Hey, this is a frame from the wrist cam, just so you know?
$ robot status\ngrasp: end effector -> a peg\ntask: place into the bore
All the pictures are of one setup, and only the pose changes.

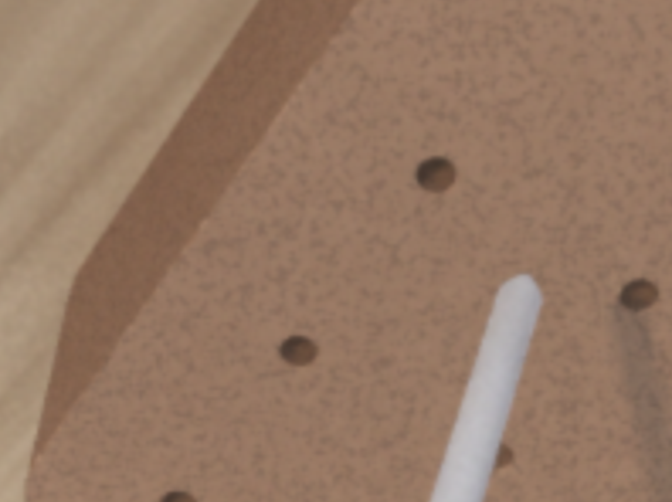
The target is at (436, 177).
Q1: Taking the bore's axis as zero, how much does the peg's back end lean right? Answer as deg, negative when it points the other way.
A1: -13.6

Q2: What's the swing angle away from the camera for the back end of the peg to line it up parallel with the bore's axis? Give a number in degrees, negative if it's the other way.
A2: -1.9

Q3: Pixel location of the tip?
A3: (524, 282)

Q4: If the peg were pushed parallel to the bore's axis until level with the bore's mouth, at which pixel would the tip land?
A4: (509, 123)

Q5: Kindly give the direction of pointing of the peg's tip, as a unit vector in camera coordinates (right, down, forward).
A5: [0.23, -0.66, 0.71]

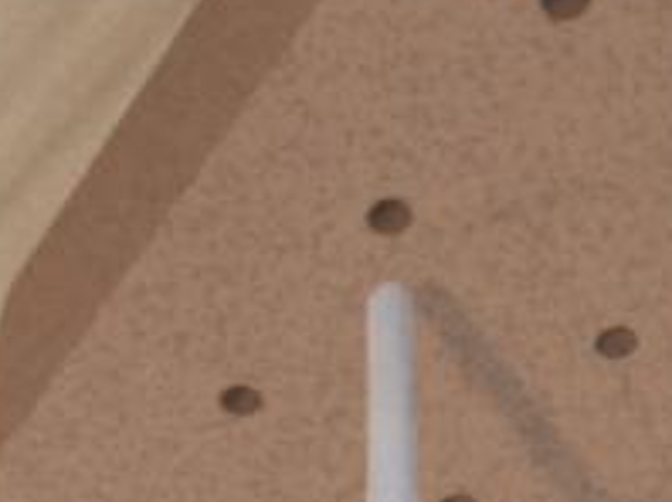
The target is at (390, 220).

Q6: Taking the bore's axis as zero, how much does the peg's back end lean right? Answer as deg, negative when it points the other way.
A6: 0.2

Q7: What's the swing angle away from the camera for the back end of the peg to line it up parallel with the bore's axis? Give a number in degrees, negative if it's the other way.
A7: 2.3

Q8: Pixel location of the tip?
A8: (390, 289)

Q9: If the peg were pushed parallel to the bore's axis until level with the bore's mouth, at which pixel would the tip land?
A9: (390, 241)

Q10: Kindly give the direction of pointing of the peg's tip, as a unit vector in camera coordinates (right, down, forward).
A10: [-0.01, -0.65, 0.76]

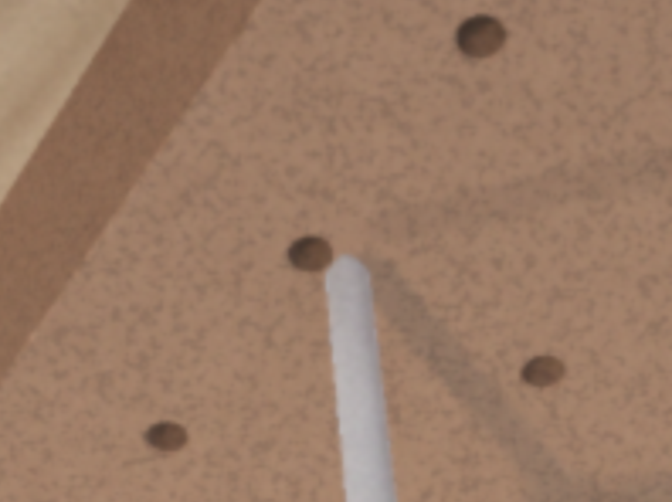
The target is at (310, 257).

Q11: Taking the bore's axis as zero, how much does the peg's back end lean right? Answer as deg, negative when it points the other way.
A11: 2.6

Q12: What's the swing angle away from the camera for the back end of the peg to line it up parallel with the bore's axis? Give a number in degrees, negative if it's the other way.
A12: -0.2

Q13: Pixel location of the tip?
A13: (345, 261)

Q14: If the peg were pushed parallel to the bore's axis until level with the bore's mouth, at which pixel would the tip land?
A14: (344, 237)

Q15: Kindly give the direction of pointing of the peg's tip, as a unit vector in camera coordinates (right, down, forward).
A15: [-0.08, -0.70, 0.71]

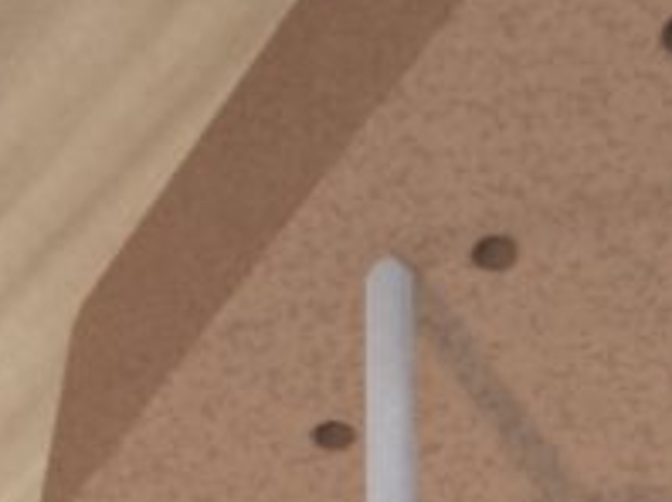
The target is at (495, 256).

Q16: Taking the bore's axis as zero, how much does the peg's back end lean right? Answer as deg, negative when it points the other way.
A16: 0.4

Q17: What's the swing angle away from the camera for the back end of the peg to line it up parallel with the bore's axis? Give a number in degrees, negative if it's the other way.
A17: 0.0

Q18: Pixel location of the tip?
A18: (389, 263)

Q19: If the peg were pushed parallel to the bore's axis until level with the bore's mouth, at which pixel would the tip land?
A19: (389, 258)

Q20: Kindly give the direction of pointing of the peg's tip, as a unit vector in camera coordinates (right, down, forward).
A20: [-0.01, -0.70, 0.71]

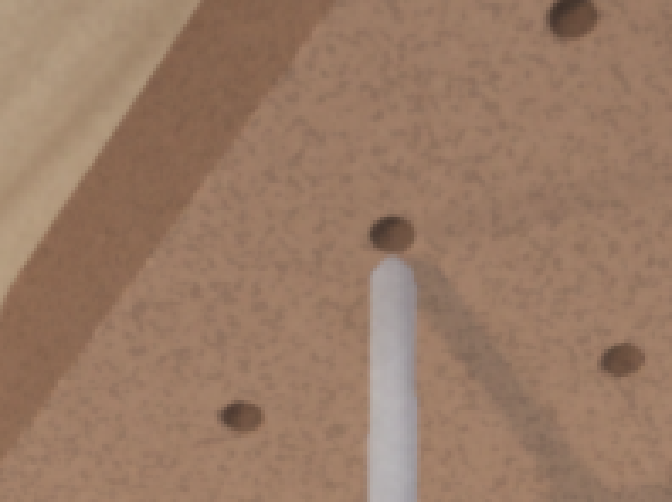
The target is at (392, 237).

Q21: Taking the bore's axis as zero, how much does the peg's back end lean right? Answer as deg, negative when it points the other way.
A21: 0.0

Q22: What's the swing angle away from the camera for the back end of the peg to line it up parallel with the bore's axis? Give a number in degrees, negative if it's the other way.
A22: 0.0

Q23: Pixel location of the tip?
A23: (392, 263)

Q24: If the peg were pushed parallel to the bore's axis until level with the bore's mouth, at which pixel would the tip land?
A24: (392, 237)

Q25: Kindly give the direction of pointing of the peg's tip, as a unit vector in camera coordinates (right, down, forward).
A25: [0.00, -0.70, 0.71]

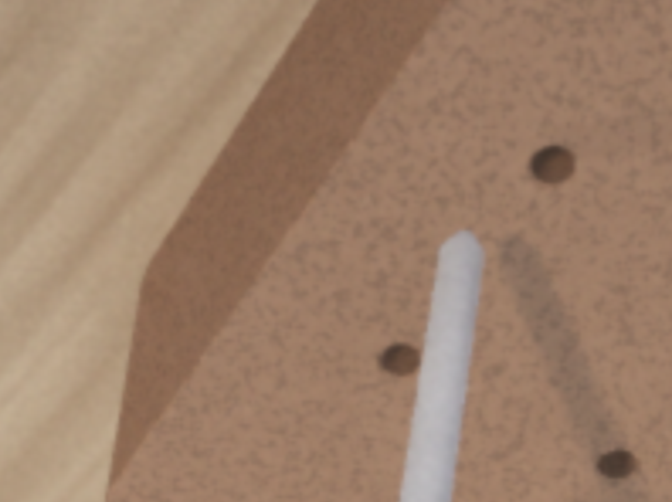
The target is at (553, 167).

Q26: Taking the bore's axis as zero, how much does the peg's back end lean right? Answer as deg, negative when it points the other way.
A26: -7.6

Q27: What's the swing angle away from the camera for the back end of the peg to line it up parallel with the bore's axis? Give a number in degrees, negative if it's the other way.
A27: -5.4

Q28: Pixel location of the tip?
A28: (464, 237)

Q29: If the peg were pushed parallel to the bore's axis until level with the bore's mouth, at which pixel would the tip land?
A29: (461, 172)

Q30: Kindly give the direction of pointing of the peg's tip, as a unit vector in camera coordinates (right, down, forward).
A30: [0.12, -0.74, 0.66]

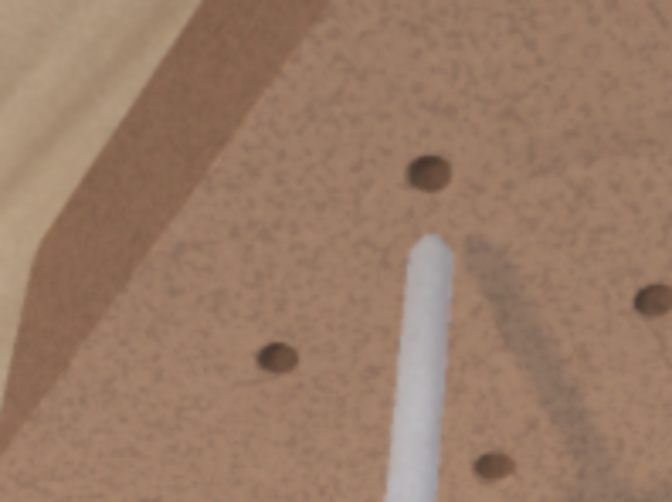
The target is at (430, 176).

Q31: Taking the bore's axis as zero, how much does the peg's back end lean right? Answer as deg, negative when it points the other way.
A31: -4.1

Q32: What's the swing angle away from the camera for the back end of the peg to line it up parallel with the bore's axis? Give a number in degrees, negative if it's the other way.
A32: -3.3

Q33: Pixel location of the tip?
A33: (432, 240)

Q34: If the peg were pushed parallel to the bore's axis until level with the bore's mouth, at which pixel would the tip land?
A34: (430, 177)

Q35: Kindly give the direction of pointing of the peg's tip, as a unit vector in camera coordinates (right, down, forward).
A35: [0.07, -0.74, 0.67]

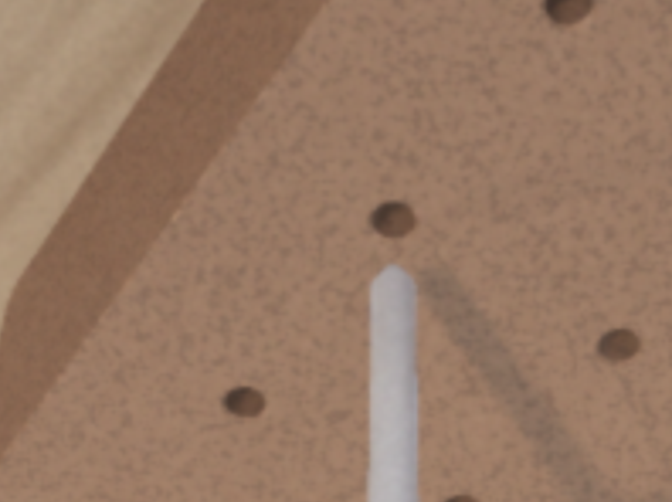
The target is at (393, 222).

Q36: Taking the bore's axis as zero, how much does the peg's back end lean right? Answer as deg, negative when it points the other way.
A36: -0.1

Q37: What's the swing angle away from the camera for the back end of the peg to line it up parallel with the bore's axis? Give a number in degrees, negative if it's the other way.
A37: 0.1

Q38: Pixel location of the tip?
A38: (393, 272)

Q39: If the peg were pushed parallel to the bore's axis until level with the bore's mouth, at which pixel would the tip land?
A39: (393, 222)

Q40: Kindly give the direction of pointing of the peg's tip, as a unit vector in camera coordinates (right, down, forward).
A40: [0.00, -0.68, 0.73]
